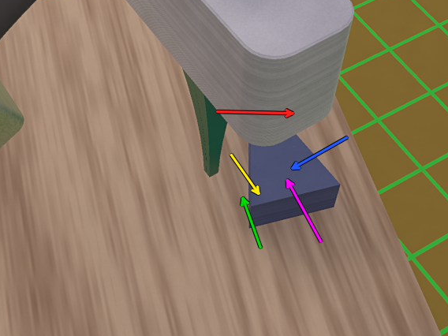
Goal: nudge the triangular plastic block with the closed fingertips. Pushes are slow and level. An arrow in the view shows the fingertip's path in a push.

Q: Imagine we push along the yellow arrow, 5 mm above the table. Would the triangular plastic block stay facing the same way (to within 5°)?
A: No.
